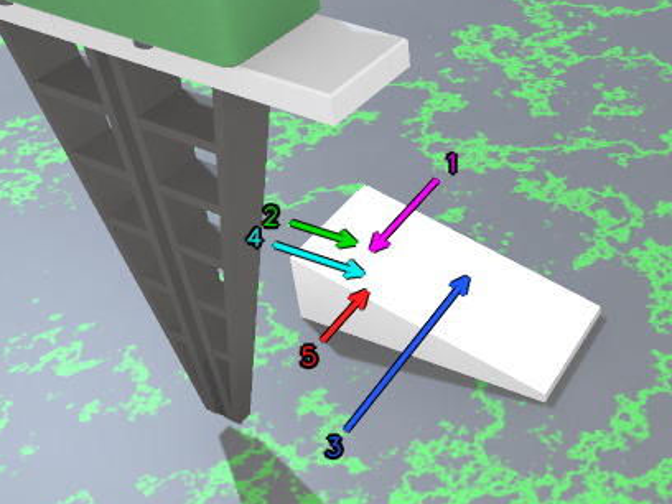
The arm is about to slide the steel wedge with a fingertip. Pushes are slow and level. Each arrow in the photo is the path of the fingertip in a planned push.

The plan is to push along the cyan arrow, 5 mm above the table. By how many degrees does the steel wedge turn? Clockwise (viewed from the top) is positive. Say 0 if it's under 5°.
0
